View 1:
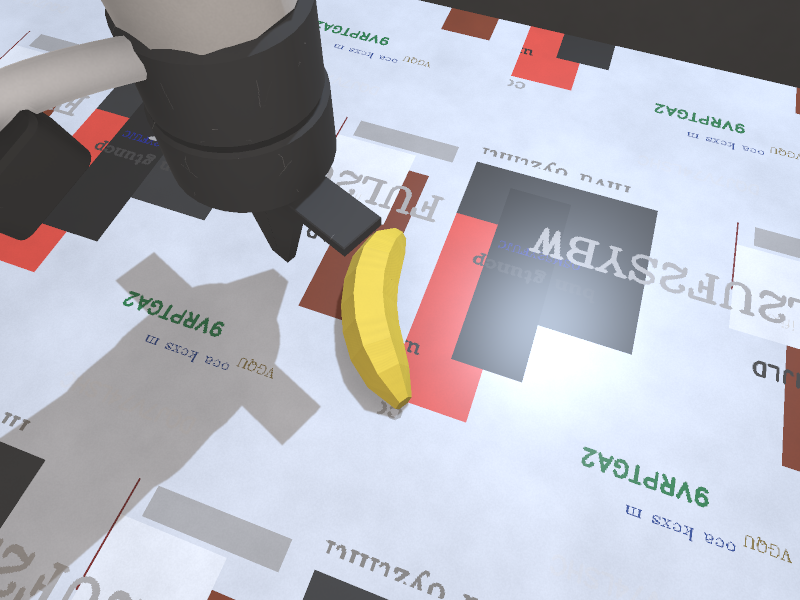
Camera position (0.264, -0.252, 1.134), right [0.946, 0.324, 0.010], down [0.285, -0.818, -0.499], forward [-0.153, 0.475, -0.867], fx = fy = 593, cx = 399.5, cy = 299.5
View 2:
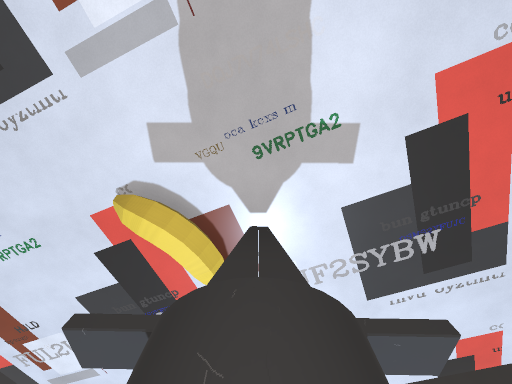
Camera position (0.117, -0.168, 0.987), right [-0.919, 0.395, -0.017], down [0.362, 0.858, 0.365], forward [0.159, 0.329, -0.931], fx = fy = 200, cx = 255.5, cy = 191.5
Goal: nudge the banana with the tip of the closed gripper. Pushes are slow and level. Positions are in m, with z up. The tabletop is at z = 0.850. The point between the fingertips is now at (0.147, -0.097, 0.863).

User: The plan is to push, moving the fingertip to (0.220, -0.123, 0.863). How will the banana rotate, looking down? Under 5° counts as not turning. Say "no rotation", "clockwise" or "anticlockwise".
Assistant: anticlockwise

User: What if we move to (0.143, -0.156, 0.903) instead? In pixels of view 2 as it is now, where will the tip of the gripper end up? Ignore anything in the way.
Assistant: (214, 166)

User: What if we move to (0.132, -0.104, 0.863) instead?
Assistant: (275, 214)
